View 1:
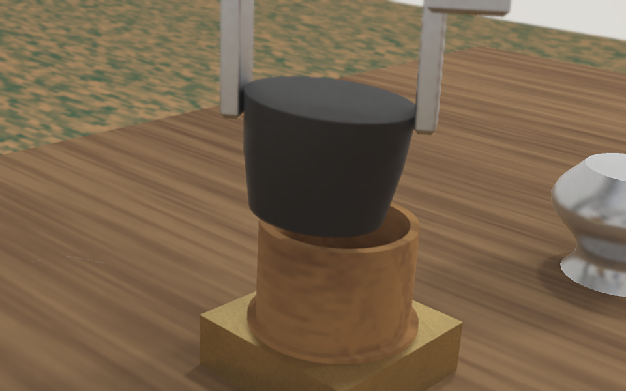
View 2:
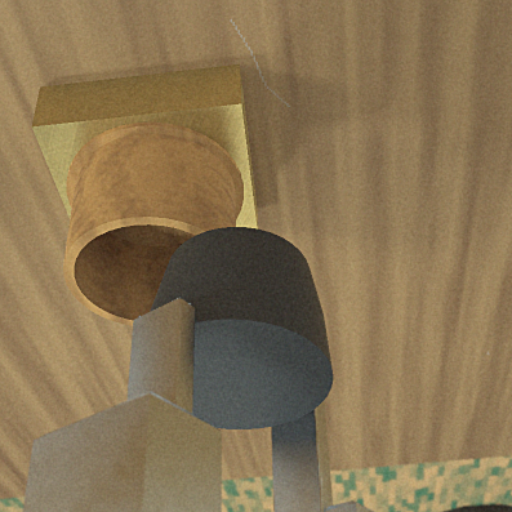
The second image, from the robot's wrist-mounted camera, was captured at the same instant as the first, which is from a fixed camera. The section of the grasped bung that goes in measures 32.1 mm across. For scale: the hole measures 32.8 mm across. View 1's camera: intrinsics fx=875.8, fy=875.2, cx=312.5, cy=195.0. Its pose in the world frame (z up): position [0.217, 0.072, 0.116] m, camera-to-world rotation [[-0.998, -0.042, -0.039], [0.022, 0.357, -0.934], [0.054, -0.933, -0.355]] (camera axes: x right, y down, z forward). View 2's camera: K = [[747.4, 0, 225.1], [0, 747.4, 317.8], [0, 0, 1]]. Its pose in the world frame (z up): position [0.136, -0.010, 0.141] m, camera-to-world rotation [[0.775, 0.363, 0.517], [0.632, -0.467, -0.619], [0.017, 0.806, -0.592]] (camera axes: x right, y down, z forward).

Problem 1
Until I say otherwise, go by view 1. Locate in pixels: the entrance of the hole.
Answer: (339, 219)
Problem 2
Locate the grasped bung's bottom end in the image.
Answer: (316, 209)
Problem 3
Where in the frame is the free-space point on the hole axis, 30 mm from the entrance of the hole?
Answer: (348, 92)
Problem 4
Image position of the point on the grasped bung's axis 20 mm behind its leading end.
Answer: (329, 115)
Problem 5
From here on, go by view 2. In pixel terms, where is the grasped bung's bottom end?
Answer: (238, 278)
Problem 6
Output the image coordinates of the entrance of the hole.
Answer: (151, 277)
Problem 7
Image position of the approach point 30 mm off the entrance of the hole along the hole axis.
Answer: (144, 399)
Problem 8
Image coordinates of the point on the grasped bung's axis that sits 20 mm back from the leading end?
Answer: (235, 363)
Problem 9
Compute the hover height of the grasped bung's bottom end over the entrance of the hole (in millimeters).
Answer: 10.5 mm
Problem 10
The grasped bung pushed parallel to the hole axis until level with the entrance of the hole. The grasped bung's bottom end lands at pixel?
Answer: (237, 237)
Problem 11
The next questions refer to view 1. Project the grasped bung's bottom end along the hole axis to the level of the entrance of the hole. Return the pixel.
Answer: (313, 256)
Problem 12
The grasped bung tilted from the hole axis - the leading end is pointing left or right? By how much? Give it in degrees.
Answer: Left, 4°
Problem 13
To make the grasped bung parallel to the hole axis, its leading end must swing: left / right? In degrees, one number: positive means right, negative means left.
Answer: 4
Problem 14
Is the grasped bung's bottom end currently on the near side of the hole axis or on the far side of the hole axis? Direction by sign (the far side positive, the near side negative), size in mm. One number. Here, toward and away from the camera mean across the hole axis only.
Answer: -21.3
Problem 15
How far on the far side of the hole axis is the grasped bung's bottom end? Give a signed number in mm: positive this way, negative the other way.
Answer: -21.3
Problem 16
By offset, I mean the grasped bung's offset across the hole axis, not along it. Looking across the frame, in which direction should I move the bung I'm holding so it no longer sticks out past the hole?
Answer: To the right.
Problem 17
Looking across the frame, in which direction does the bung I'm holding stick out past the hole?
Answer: To the left.
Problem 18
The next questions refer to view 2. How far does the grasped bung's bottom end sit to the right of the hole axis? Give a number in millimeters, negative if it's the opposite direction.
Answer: 17.7
